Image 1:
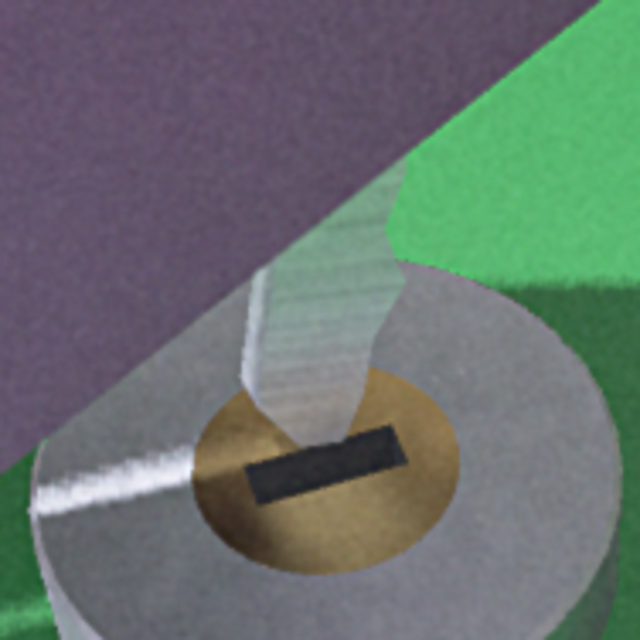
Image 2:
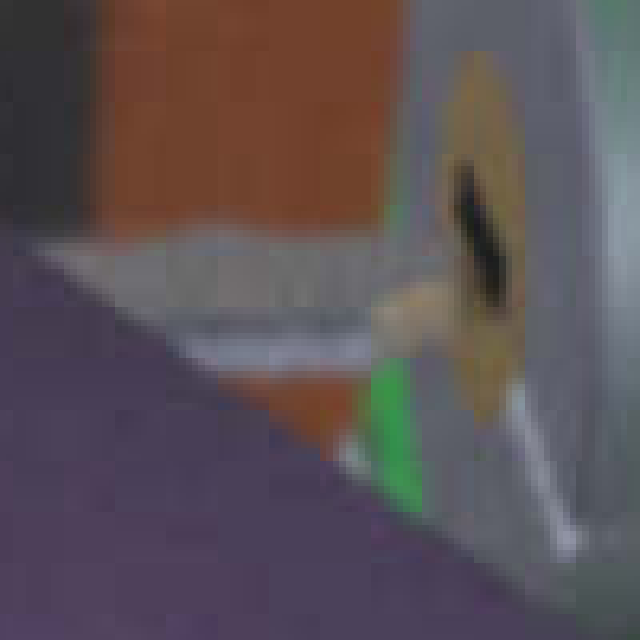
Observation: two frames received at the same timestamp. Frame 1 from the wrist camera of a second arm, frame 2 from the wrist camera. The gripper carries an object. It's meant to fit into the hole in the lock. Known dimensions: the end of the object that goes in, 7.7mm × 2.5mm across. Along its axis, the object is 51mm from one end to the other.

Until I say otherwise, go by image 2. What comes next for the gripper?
Swing the object's tail end 17 degrees towards the camera, pivoting on its tip. Roll it 4 degrees clockwise, as seen from its tail end. Move the object 1.7 mm up in the image and 1.1 mm towards the camera. Then slide it straight in.
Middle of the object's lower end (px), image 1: (313, 429)
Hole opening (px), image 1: (325, 465)
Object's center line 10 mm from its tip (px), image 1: (338, 268)
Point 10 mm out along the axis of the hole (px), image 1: (310, 335)
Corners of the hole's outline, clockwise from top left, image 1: (242, 466), (392, 424), (409, 464), (257, 507)
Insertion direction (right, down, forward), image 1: [0.02, 0.65, 0.76]
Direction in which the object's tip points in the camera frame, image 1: [-0.16, 0.80, 0.58]
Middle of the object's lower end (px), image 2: (459, 284)
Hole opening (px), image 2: (481, 237)
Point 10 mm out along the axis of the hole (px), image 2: (216, 247)
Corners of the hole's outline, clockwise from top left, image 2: (462, 149), (510, 263), (500, 330), (454, 214)
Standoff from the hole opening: 0.6 mm
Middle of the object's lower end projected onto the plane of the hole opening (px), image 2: (475, 283)
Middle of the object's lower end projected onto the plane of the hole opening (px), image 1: (314, 436)
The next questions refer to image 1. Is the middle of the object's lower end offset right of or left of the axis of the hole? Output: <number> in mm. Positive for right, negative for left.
-0.4
